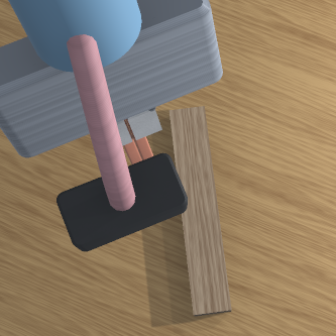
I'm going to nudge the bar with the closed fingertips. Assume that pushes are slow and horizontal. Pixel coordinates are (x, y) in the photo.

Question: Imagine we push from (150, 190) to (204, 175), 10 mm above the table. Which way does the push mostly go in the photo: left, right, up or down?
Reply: right

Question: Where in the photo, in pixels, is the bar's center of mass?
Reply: (199, 208)

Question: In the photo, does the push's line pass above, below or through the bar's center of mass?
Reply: Above it

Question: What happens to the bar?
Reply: It slides, and turns clockwise by about 20° (seen from above).
